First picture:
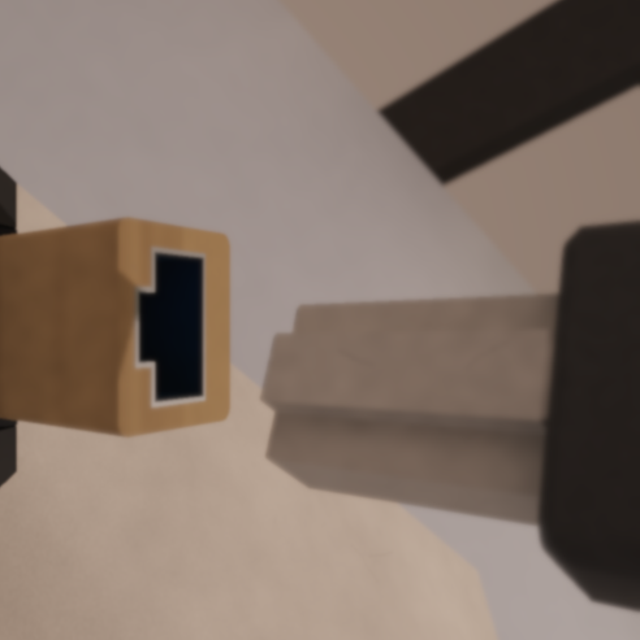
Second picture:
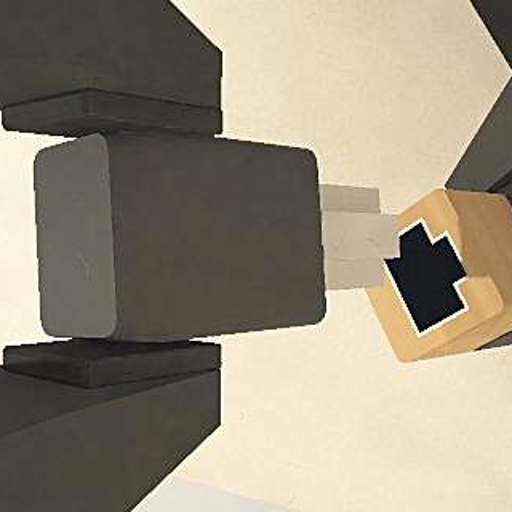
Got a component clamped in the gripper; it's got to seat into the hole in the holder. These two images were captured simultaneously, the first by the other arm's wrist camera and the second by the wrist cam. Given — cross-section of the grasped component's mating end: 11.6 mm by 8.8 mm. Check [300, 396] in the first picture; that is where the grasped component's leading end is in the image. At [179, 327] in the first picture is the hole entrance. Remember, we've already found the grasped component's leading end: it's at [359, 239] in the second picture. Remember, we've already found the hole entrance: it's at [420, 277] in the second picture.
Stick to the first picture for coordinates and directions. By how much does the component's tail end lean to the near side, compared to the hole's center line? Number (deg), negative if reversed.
+2
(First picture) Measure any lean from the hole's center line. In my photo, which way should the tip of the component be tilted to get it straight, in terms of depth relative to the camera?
Toward the camera
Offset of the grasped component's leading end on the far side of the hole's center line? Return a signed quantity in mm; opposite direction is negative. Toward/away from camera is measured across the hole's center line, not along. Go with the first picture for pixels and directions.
-0.6
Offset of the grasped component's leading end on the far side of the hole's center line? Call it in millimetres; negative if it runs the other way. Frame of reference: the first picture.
-0.6
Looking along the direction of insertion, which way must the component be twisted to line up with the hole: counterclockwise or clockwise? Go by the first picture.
counterclockwise
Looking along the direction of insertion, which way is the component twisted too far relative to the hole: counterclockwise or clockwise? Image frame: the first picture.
clockwise
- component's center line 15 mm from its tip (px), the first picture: [573, 413]
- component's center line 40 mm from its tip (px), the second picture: [98, 238]
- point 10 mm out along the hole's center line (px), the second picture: [374, 279]
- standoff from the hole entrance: 10.5 mm
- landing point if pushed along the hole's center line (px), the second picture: [408, 240]
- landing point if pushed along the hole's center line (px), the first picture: [173, 386]
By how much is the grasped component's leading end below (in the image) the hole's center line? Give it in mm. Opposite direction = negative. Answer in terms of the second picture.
-4.8
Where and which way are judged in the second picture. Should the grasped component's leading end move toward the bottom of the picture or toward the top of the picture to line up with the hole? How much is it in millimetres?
down, 4.8 mm
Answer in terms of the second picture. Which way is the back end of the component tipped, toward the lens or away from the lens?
Toward the lens
